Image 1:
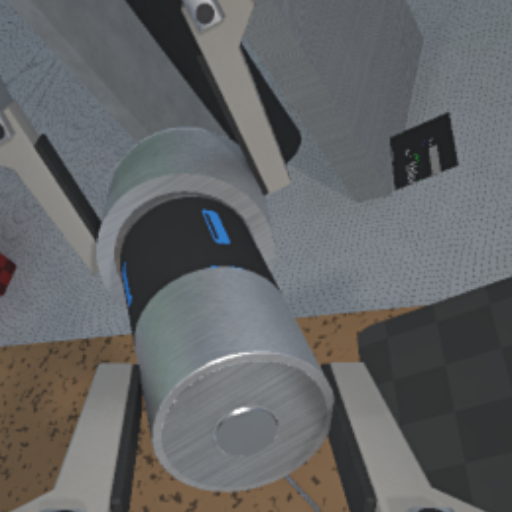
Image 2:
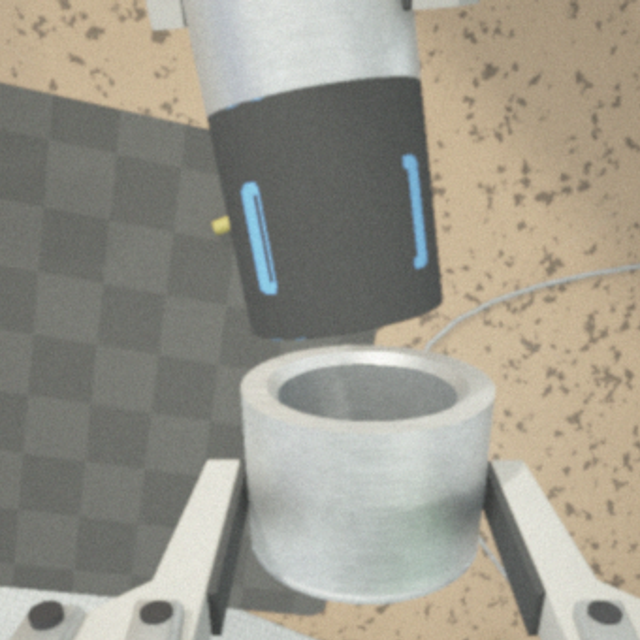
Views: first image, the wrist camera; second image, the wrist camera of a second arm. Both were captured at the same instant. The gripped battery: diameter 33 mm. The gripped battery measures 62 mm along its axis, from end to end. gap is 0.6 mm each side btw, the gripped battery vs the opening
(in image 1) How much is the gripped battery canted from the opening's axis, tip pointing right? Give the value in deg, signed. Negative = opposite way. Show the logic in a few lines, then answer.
Tip at (187, 259)
50 mm back along its center line: (231, 389)
If it were straight, that would be at (184, 391)
The difference has a component of 47.2 px right
At about 5.34 px/mm, that's 47.2 / 5.34 = 8.8 mm
Its tail end leans asin(8.8 / 50) = 10° that way, so its tip points left
Final answer: -10

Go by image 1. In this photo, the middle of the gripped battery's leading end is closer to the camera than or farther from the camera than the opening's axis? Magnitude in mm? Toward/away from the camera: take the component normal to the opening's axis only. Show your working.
Image 1: tip at (187, 259), opening at (185, 258)
Image 2: tip at (346, 316), opening at (367, 382)
Let g be the gap along the axis, d the offset away from image 1's camera, and s the offset to the right in image 1
s ≈ 0.4 mm
In image 1 it looks 0.2 mm out along the axis: 0.49 g + 0.87 d = 0.2
In image 2 it looks 11.1 mm out along the axis: 0.94 g + 0.31 d + 0.15 s = 11.1
Solving: g = 14.3 mm, d = -7.8 mm
Final answer: closer, 7.8 mm
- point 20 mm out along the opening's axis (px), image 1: (184, 299)
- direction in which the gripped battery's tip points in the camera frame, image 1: [-0.18, -0.60, 0.78]
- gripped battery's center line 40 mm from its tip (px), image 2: (305, 49)
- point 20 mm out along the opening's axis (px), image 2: (369, 274)
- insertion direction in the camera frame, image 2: [0.00, 0.89, 0.45]
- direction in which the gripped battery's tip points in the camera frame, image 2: [0.16, 0.92, 0.37]
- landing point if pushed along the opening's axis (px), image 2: (346, 394)
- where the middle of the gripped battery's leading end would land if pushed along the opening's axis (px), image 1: (187, 232)
